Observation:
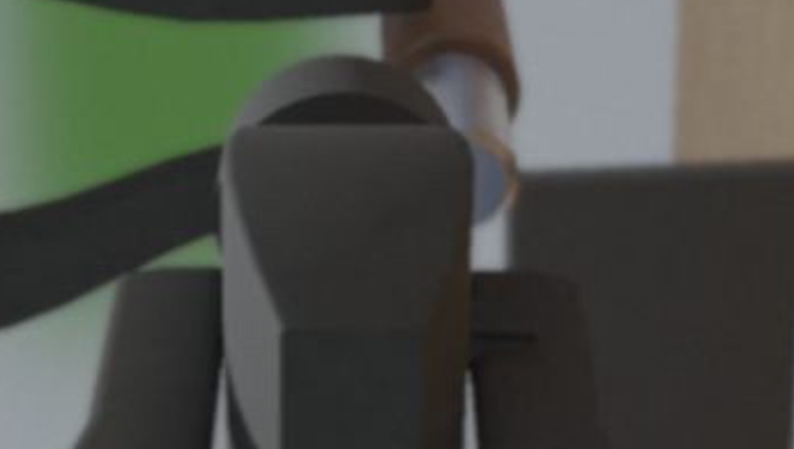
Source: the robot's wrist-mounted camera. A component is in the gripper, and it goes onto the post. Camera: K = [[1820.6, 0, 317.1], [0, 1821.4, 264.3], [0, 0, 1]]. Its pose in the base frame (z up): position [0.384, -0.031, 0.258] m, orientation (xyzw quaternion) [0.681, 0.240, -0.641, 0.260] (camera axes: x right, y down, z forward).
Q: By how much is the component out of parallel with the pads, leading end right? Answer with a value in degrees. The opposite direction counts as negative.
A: -1
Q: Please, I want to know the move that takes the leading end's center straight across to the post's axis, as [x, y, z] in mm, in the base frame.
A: [1.9, -4.9, -10.8]
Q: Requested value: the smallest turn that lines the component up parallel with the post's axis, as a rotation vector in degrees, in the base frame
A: [1, -1, -10]
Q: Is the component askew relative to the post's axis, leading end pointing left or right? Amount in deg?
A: left, 2°
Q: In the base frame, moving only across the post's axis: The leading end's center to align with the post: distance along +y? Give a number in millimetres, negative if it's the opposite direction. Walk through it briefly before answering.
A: Move right ≈ 10.5 mm, along [0.06, 0.07, -1.00]
Move to the far side ≈ 5.7 mm, along [0.22, -0.97, -0.06]
y: 10.5 × 0.07 + 5.7 × -0.97 = -4.8 mm
Answer: -4.8
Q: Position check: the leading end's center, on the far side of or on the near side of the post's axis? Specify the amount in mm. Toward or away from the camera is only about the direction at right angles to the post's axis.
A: near side, 5.7 mm
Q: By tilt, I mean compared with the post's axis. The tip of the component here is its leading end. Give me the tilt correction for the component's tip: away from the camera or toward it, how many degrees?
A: Toward the camera, 10°
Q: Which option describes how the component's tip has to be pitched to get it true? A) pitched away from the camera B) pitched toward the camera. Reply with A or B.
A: B
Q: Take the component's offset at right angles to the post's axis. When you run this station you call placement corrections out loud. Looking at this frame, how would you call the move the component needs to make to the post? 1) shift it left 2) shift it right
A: 2
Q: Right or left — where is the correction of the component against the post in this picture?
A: Right
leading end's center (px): (341, 169)
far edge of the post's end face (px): (463, 225)
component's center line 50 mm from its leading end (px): (350, 403)
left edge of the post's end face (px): (416, 187)
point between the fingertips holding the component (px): (346, 287)
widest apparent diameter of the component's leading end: 237 px
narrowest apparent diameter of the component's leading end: 226 px
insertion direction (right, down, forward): [0.02, -0.49, 0.87]
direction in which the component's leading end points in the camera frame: [0.00, -0.33, 0.95]
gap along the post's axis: 7.2 mm
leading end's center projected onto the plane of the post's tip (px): (341, 134)
